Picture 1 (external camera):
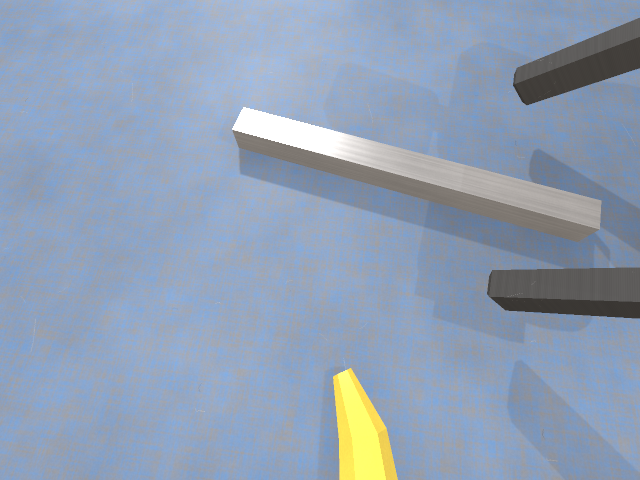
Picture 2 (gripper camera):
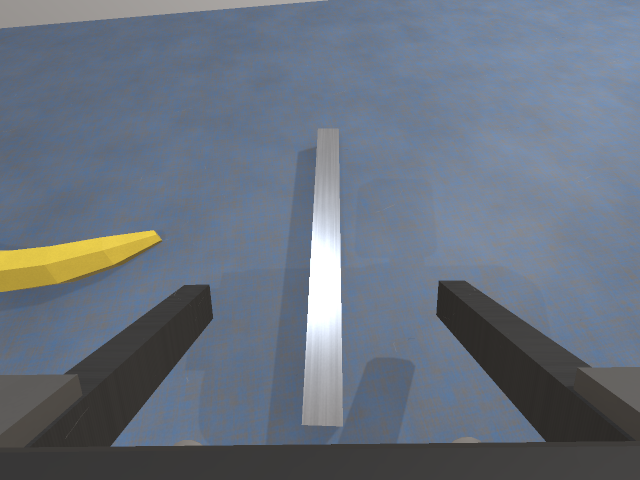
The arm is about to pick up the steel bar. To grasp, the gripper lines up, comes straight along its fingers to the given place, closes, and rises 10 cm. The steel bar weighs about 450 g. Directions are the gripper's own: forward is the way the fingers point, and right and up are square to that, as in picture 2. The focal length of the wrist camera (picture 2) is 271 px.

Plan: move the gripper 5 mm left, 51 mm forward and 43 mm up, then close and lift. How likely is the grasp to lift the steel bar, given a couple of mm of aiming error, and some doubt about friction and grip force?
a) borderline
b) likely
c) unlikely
a
